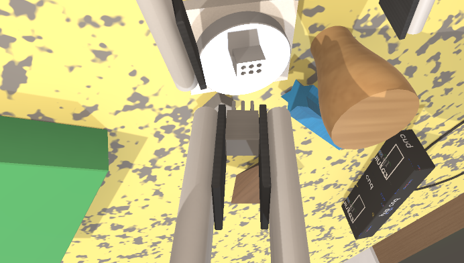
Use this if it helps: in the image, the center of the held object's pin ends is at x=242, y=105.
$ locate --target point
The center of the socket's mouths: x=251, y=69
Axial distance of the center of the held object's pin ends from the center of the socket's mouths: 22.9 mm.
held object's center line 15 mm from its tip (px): x=242, y=131
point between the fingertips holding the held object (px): x=242, y=126
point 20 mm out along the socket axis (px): x=263, y=103
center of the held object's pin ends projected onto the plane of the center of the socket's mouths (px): x=230, y=65
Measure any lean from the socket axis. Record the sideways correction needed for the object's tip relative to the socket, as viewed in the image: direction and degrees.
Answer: Left, 11°
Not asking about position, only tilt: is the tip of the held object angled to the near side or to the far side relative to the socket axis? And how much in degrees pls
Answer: far side, 15°
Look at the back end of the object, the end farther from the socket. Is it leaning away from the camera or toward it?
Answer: Toward it
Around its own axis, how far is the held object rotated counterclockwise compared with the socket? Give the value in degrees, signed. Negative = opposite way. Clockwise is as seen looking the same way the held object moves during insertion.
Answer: -1
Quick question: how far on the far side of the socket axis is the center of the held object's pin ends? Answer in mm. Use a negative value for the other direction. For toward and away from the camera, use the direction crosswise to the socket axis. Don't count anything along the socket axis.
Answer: -6.4
